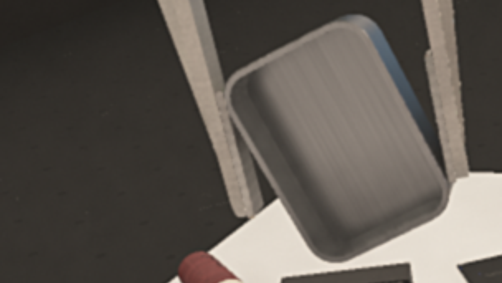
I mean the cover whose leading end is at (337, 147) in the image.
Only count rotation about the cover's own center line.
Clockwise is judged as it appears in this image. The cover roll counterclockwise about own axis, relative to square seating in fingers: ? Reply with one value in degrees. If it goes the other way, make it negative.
17
